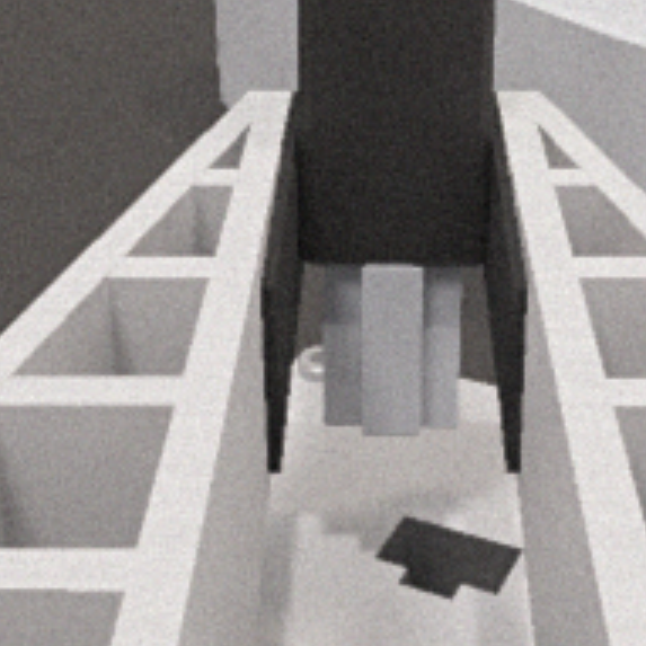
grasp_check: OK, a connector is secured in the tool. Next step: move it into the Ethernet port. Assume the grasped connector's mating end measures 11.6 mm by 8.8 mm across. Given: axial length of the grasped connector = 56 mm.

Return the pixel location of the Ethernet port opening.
[449, 553]
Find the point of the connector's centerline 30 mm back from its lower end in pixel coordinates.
[394, 77]
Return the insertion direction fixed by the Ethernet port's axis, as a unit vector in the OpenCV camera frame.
[0.01, 0.90, 0.43]
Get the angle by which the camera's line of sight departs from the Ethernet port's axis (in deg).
51°
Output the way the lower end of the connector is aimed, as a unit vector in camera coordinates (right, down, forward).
[-0.01, 0.98, 0.22]
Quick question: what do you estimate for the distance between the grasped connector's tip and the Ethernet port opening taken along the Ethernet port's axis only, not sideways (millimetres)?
12.2 mm
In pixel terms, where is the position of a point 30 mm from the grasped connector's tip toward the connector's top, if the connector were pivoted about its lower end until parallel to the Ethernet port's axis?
[389, 99]
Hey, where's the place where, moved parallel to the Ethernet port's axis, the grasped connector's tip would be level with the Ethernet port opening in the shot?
[390, 525]
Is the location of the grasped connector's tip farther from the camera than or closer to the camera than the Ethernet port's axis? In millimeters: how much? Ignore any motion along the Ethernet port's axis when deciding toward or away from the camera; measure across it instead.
Farther, 3.9 mm
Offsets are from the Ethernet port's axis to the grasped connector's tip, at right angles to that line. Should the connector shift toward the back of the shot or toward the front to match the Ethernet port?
Toward the front
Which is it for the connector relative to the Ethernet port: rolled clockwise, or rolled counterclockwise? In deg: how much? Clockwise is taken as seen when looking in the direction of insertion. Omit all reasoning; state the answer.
Counterclockwise, 24°
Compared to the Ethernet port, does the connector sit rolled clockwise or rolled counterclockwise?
Counterclockwise
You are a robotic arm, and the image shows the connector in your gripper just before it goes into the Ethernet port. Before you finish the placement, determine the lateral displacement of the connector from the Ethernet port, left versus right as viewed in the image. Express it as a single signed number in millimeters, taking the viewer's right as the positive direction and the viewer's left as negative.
-5.3 mm
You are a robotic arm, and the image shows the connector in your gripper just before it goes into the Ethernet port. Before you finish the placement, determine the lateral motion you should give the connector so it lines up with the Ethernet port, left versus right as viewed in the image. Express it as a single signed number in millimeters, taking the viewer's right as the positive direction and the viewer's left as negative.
+5.3 mm
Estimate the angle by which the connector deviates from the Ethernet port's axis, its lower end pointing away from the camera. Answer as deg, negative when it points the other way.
-13
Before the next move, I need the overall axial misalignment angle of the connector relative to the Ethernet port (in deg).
13°
